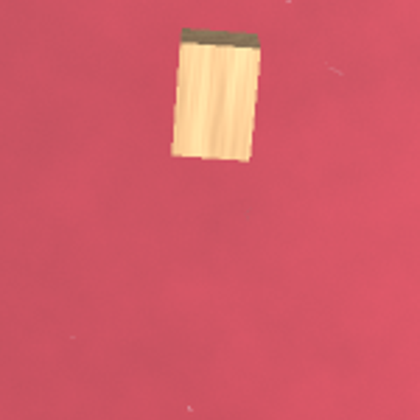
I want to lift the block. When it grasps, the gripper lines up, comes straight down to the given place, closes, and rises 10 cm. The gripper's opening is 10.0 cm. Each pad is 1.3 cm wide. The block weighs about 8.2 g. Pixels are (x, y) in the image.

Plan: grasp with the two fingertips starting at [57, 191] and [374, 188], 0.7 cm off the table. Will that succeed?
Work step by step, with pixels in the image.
Way in: clear.
Between the pads: nothing. They close 0.8 cm to the side of it.
Answer: No.
